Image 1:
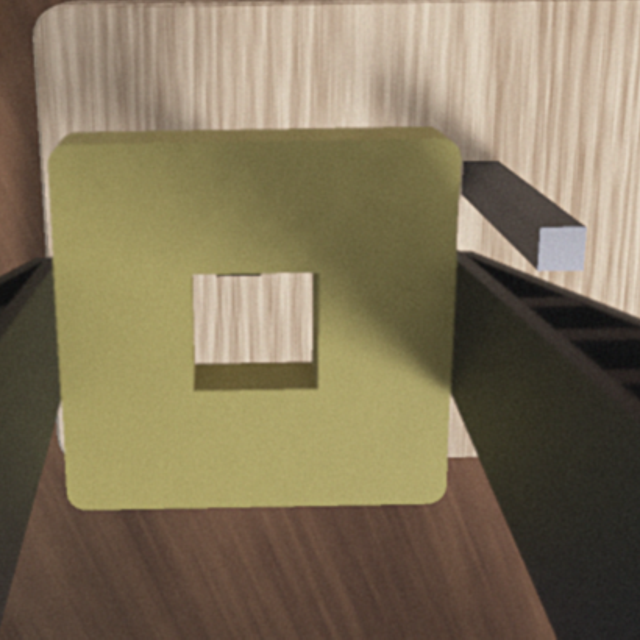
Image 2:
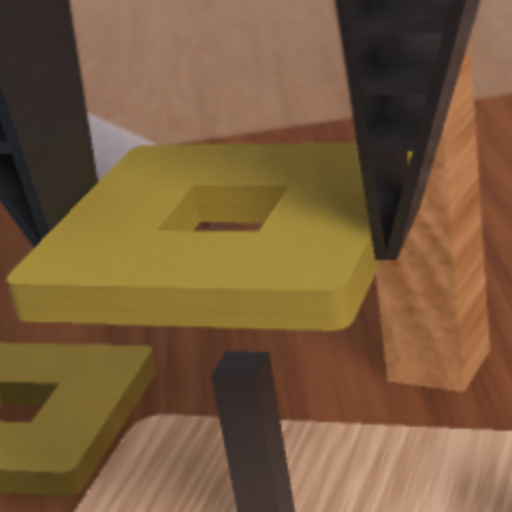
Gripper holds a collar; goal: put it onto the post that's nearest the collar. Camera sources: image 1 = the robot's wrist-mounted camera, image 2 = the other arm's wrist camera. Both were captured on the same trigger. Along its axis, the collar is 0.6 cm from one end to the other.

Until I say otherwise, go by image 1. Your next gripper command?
It's lined up and straight, so slide it straight on.
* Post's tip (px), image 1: [238, 254]
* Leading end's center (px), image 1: [253, 308]
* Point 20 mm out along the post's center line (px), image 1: [243, 318]
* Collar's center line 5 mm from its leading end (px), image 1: [255, 327]
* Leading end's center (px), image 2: [230, 245]
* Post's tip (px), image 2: [240, 363]
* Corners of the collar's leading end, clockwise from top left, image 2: [141, 178], [420, 178], [348, 332], [11, 322]
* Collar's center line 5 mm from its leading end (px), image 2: [225, 215]
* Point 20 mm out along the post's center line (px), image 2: [220, 250]
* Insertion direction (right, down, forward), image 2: [0.10, 0.86, 0.49]
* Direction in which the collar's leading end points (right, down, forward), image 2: [0.10, 0.86, 0.49]
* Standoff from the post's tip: 20.2 mm
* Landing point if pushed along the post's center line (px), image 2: [250, 359]
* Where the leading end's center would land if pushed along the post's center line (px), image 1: [246, 246]
